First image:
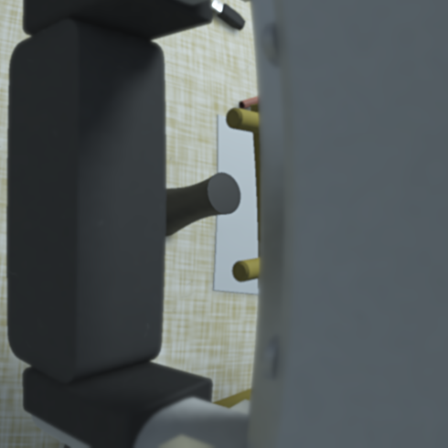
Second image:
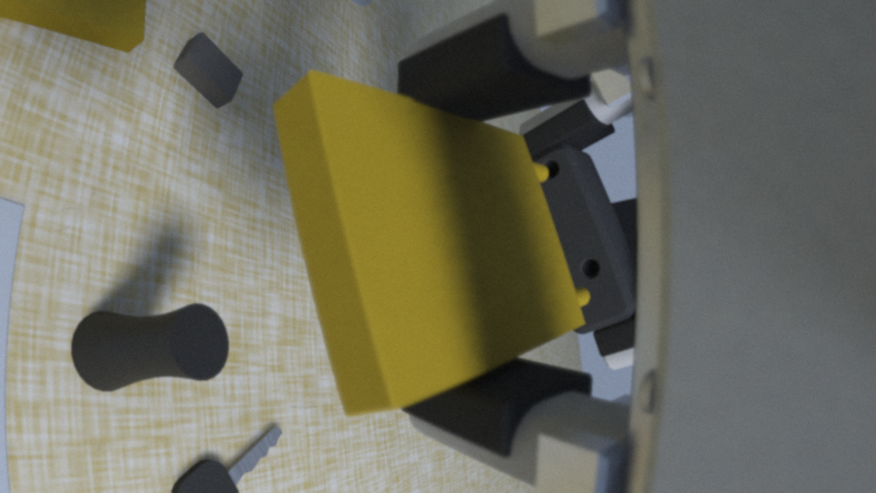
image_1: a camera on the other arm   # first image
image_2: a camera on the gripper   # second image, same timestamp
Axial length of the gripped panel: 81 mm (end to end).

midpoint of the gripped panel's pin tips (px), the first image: x=237, y=194
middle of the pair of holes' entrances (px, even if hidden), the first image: x=140, y=232
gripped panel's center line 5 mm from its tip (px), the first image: x=249, y=194
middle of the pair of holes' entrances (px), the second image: x=570, y=217
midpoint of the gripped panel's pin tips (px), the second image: x=561, y=233
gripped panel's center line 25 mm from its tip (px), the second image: x=519, y=234
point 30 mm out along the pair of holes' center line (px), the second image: x=529, y=213
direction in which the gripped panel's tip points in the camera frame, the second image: [0.60, -0.03, 0.80]
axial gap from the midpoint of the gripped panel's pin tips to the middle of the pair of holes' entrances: 26 mm
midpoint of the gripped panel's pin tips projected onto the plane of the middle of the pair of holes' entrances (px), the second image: x=591, y=233
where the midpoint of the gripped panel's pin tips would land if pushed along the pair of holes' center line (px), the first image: x=157, y=192
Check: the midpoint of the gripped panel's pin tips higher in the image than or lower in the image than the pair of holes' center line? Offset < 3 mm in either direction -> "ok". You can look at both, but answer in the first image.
higher
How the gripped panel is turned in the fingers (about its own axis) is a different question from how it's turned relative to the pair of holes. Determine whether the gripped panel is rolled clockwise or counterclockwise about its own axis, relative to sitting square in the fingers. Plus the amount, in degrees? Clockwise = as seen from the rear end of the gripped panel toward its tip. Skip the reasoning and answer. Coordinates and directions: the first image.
19 degrees counterclockwise
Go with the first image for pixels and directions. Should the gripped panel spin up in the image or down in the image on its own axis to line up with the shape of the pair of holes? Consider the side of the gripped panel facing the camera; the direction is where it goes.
down
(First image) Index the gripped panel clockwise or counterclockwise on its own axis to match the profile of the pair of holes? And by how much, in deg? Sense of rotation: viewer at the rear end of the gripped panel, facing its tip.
3 degrees counterclockwise
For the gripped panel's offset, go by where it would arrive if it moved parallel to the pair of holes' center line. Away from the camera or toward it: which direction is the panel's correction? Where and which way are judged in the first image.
Away from the camera.
